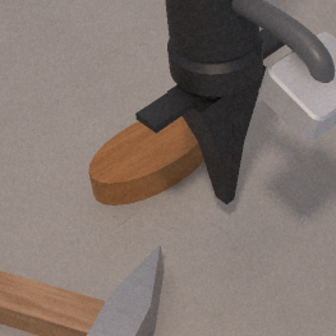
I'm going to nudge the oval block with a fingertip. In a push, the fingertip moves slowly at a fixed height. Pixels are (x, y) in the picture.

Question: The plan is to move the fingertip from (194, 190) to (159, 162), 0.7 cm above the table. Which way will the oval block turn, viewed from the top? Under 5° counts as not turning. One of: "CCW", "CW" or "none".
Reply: none
